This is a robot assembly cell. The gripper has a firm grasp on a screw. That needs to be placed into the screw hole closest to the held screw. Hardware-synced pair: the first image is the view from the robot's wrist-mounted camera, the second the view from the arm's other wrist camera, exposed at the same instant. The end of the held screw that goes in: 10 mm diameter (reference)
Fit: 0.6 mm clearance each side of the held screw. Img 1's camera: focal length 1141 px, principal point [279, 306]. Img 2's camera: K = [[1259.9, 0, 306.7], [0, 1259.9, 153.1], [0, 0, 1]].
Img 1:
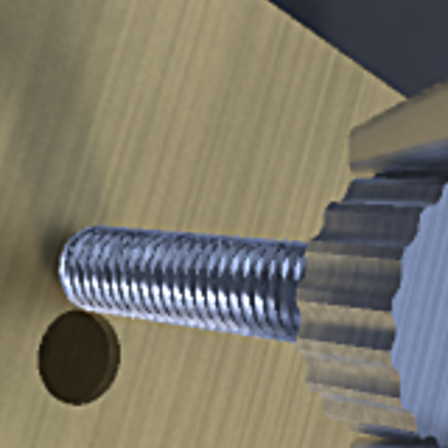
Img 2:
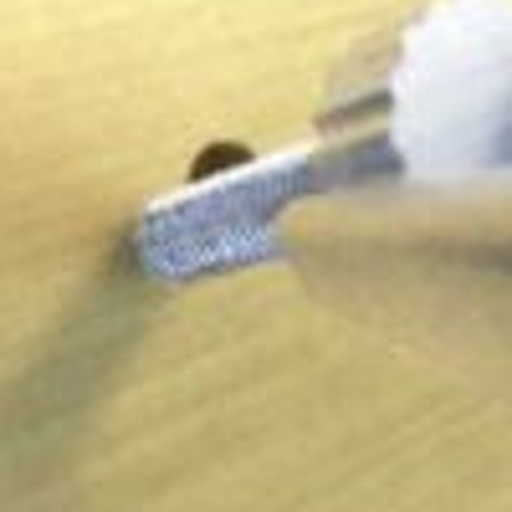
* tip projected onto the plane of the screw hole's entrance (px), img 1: [82, 267]
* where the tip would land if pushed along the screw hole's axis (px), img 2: [165, 241]

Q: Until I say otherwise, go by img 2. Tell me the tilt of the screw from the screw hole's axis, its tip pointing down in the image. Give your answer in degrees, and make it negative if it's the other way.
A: 7

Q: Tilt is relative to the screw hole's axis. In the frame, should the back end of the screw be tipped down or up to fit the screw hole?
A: down

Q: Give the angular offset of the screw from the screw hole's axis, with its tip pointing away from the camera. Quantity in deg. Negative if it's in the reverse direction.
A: 0
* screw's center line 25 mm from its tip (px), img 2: [311, 198]

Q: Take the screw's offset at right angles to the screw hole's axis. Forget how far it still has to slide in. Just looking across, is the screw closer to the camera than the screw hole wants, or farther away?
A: closer

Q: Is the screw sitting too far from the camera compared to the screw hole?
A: No
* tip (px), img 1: [91, 267]

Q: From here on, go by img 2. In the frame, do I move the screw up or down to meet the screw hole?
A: up

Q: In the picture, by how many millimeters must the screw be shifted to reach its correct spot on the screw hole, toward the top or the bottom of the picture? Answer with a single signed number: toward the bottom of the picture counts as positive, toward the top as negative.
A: -5.2 mm
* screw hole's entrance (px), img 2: [228, 188]
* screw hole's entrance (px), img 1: [80, 357]
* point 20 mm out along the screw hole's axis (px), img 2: [339, 175]
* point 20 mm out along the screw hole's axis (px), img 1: [186, 371]
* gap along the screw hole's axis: 1.9 mm
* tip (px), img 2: [174, 240]
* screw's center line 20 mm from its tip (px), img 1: [216, 282]
